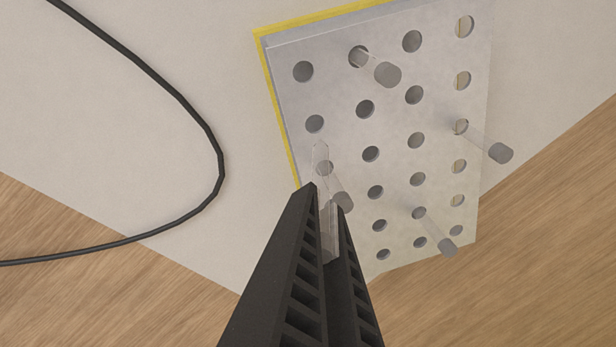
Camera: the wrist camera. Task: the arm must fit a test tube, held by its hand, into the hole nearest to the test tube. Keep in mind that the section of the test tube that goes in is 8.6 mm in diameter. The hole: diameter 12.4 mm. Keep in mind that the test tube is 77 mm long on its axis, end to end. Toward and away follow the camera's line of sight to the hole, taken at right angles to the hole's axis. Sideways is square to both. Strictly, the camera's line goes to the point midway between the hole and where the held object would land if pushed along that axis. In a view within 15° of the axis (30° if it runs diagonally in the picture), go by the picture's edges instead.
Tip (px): (320, 140)
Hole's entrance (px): (315, 124)
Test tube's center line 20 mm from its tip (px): (320, 162)
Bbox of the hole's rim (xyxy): [305, 114, 324, 133]
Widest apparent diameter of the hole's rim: 21 px
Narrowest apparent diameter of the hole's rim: 18 px
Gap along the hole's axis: 20.1 mm
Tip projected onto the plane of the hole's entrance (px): (312, 126)
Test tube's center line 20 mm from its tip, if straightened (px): (330, 157)

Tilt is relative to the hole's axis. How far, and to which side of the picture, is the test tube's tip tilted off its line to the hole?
17° to the right

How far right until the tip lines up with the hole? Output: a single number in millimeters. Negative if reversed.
2.0
